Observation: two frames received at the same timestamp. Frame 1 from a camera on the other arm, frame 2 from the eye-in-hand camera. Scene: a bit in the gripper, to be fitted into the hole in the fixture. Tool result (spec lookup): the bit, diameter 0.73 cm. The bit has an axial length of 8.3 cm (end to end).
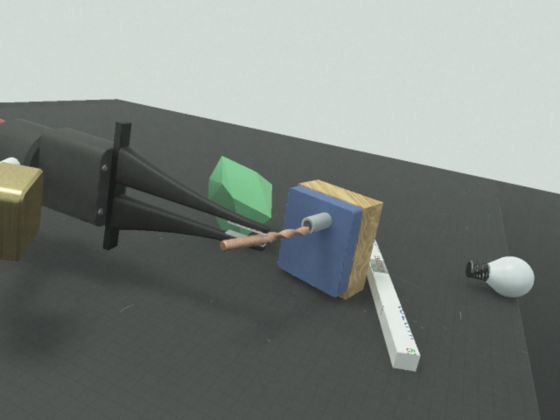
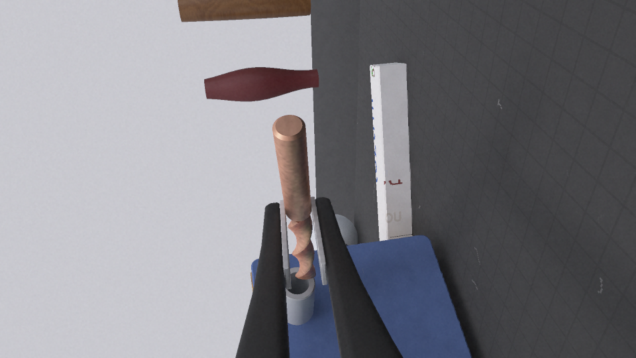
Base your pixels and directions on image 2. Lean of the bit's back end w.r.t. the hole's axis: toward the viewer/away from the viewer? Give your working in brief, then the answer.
Leading end at (305, 275)
50 mm back along its center line: (297, 202)
If it were straight, that would be at (308, 193)
The difference has a component of 9.0 px toward the viewer
At about 3.05 px/mm, that's 9.0 / 3.05 = 3.0 mm
Its back end leans asin(3.0 / 50) = 3° that way, so its leading end points away from the viewer
So: Toward
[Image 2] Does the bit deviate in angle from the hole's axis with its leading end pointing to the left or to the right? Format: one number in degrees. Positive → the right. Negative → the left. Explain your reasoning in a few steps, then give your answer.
Leading end at (305, 275)
50 mm back along its center line: (297, 202)
If it were straight, that would be at (308, 193)
The difference has a component of 10.7 px to the left
At about 3.7 px/mm, that's 10.7 / 3.7 = 2.9 mm
Its back end leans asin(2.9 / 50) = 3° that way, so its leading end points to the right
So: 3
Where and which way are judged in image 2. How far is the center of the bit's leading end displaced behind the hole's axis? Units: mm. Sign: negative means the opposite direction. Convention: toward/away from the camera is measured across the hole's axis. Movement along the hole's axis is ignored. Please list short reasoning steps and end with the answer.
Image 2: leading end at (305, 275), hole at (297, 283)
Image 1: leading end at (307, 230), hole at (307, 225)
Let g be the gap along the axis, d the offset away from image 2's camera, and s the offset to the right in image 2
s ≈ 2.9 mm
In image 2 it looks 2.7 mm out along the axis: 0.42 g + 0.91 d - 0.02 s = 2.7
In image 1 it looks 1.6 mm out along the axis: 0.64 g - 0.55 d + 0.53 s = 1.6
Solving: g = 1.9 mm, d = 2.1 mm
So: 2.1
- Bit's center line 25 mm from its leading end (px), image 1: (284, 234)
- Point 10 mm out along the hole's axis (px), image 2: (297, 270)
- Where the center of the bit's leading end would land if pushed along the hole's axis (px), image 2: (305, 277)
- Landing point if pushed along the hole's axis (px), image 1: (308, 230)
